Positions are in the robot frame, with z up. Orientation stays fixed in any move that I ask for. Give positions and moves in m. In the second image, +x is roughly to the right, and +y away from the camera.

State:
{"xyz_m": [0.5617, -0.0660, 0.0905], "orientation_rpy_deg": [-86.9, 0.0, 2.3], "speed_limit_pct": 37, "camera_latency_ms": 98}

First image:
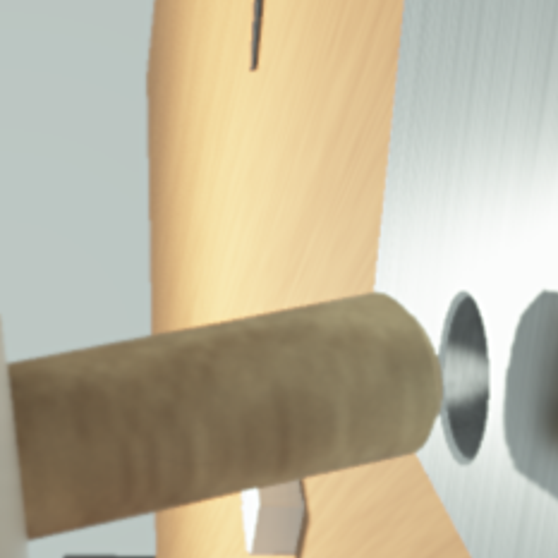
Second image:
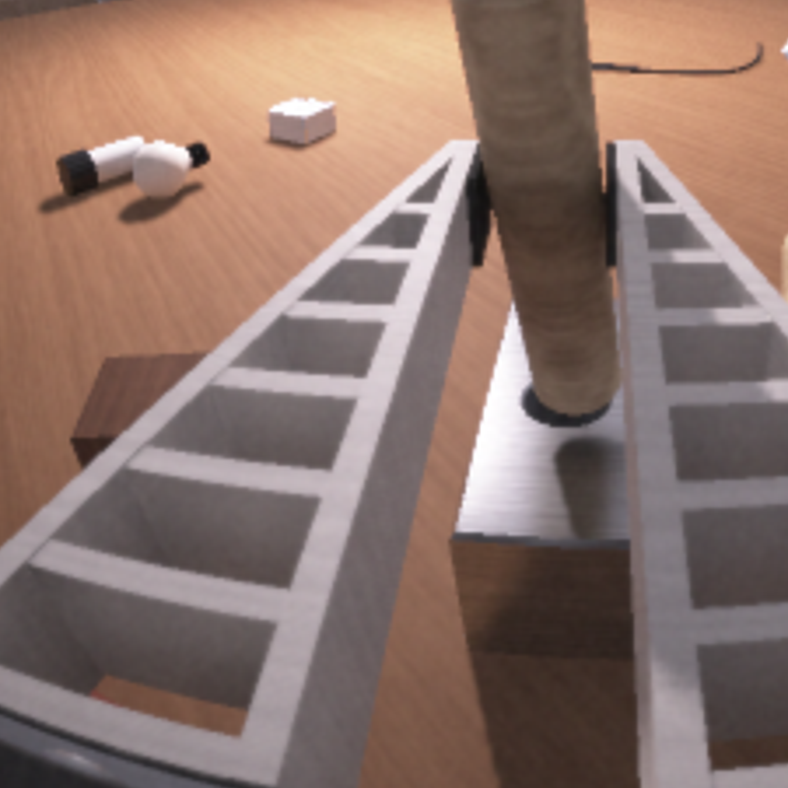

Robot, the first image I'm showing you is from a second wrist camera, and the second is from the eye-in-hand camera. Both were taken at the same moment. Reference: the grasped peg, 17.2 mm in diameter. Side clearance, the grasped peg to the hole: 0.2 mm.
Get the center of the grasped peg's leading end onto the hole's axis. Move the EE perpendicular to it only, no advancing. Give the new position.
[0.5590, -0.0619, 0.0905]
